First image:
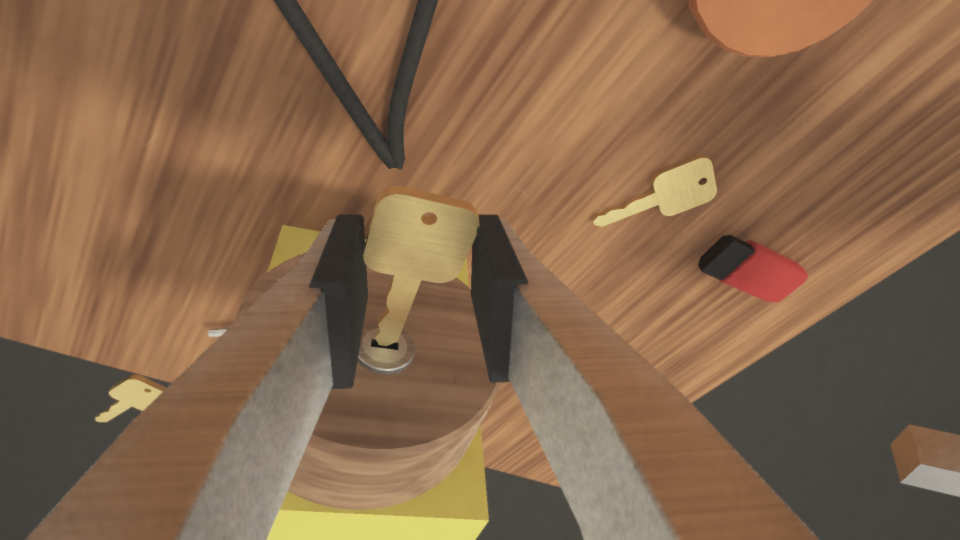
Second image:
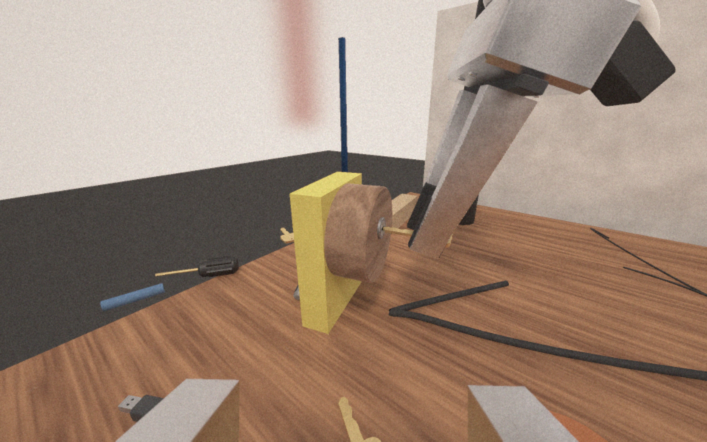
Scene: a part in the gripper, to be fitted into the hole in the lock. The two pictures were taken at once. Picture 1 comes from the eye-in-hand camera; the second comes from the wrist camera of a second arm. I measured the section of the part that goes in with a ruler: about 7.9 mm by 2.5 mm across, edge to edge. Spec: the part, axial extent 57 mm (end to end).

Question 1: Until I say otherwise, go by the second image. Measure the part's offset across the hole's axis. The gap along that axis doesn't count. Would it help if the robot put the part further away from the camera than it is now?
No

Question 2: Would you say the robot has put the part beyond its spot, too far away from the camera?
Yes

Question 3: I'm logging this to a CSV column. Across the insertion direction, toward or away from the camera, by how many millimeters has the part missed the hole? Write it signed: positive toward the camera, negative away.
-1

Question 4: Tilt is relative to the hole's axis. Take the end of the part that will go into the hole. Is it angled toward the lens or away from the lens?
Away from the lens
